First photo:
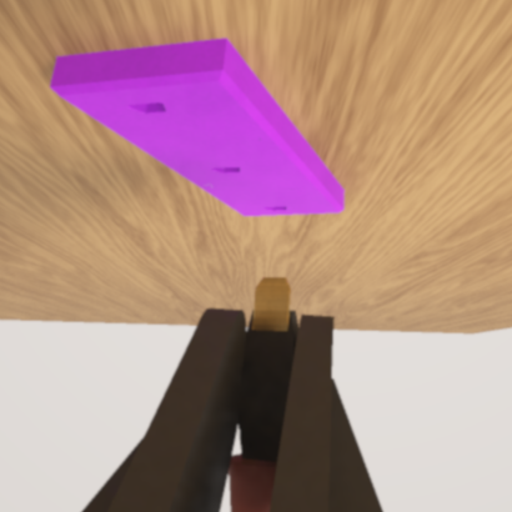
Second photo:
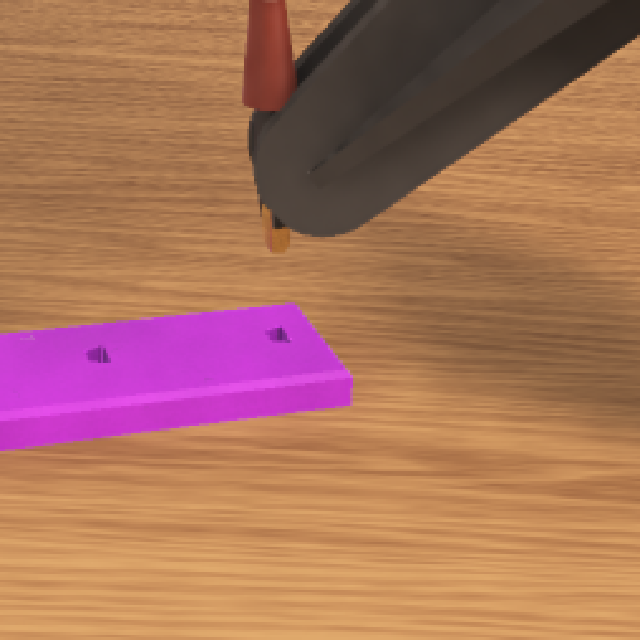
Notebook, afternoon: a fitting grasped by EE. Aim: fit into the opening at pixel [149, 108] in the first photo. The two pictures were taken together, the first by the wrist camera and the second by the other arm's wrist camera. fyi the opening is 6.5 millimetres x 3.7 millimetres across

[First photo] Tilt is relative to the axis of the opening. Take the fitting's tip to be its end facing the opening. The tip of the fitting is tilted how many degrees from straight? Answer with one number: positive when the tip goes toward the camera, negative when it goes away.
+3.9°
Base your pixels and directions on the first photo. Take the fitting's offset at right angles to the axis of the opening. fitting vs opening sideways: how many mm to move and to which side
23.5 mm, left
